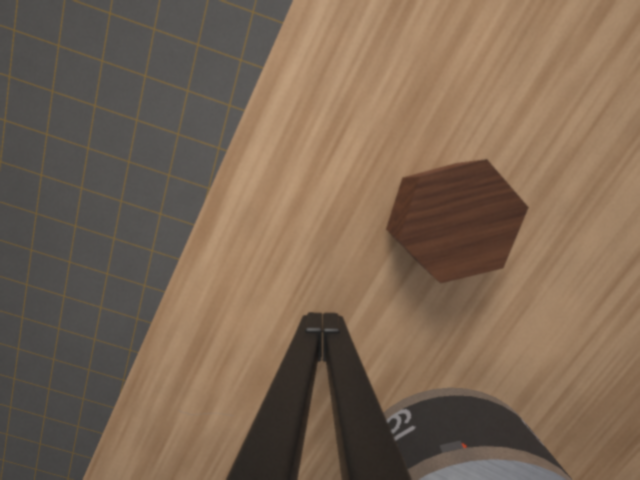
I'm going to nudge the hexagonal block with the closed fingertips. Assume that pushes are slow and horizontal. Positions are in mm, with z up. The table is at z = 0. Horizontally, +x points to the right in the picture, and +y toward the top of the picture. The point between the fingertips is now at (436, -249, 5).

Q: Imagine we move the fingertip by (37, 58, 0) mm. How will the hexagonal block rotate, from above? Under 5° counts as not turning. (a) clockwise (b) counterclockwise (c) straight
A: a

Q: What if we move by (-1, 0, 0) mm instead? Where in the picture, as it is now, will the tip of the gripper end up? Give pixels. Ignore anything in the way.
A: (319, 327)
